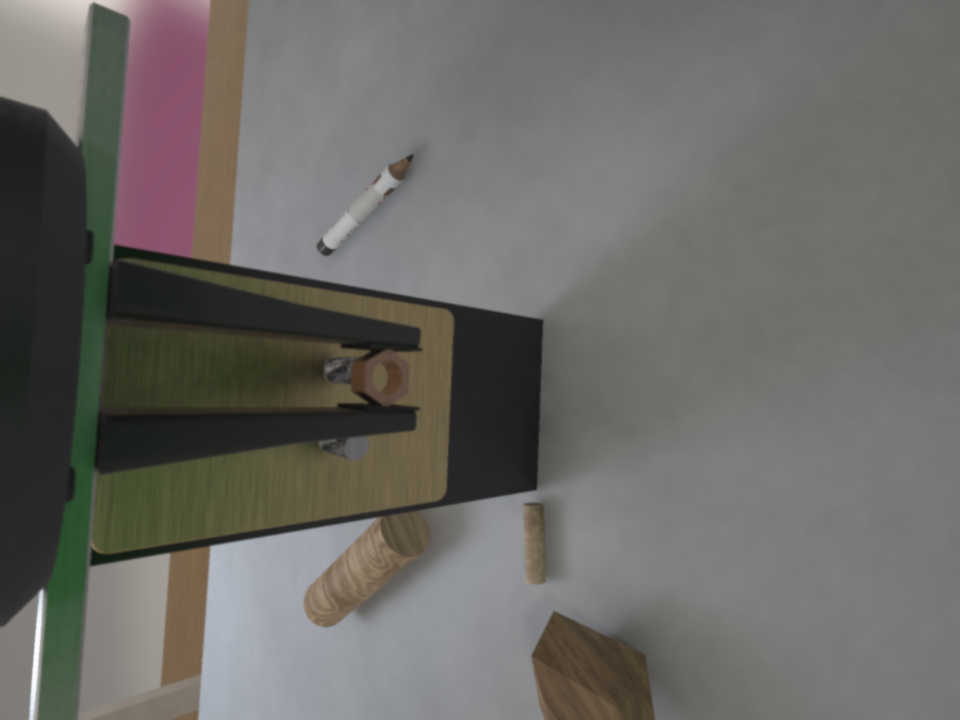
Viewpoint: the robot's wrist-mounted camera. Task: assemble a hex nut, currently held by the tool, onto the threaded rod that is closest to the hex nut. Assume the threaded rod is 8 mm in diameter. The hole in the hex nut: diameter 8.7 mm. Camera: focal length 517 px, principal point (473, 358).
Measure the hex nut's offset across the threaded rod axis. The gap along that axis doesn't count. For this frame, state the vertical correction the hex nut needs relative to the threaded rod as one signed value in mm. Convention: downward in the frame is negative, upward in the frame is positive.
+1.5 mm
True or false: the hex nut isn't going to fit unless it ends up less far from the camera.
False
